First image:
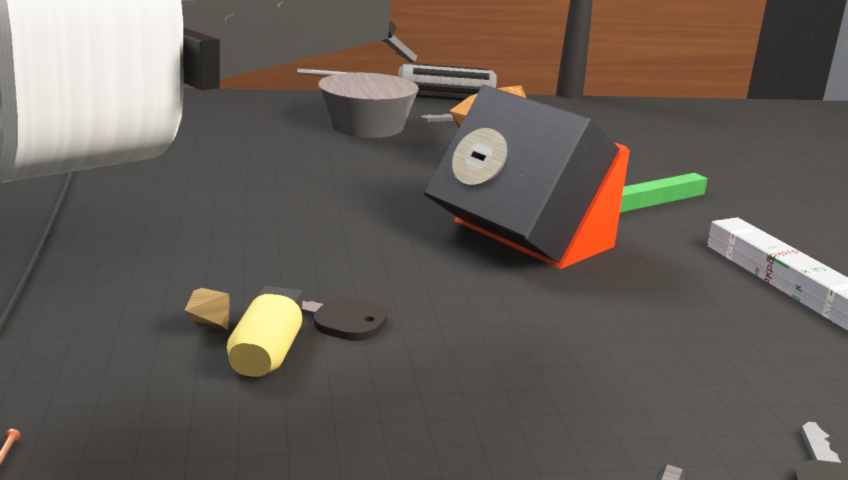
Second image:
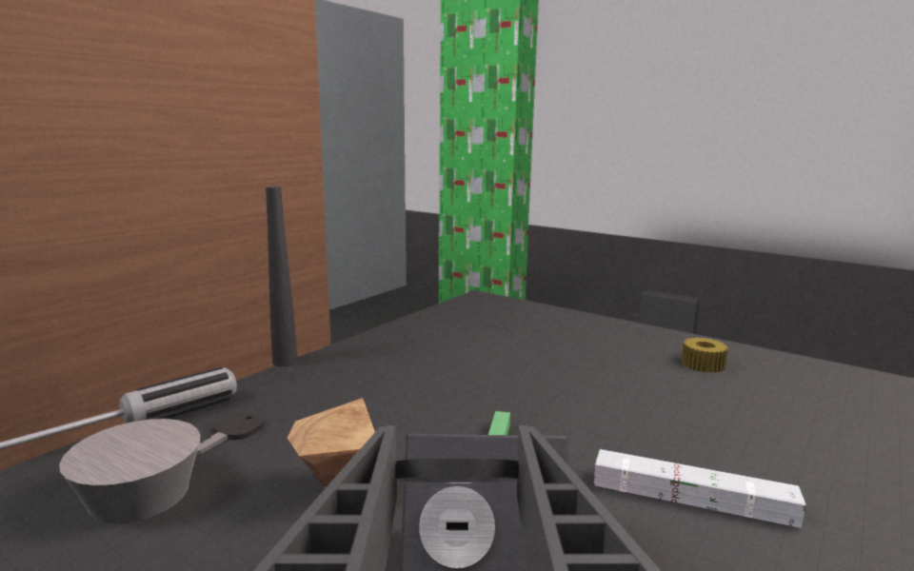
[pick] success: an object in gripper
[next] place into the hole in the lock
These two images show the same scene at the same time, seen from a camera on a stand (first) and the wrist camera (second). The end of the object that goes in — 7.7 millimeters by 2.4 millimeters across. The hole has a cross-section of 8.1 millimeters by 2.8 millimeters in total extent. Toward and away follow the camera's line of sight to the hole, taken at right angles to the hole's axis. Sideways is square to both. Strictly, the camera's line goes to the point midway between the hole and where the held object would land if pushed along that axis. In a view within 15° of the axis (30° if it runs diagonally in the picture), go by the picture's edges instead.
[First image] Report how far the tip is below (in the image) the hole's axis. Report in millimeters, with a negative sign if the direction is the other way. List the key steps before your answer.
Tip at [412, 60], hole at [478, 156]
Gap along the axis ≈ 63.4 mm
Pushed straight in, it lands at [492, 129]
Its miss has a component of 29.7 px toward the top of the picture
Scale that way ≈ 2.27 px/mm
Offset = 29.7 / 2.27 = 13.1 mm
So: -13.1
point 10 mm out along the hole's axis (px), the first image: [466, 146]
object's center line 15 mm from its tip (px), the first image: [391, 41]
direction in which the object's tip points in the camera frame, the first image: [0.55, 0.34, 0.77]
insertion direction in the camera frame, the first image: [0.55, 0.34, 0.77]
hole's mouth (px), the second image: [457, 526]
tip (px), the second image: [457, 478]
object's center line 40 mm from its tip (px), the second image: [457, 470]
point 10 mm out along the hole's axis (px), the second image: [457, 527]
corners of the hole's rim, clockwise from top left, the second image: [446, 521], [468, 522], [468, 530], [445, 530]
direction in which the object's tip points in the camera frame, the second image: [0.00, 0.35, 0.94]
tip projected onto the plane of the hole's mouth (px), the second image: [457, 486]
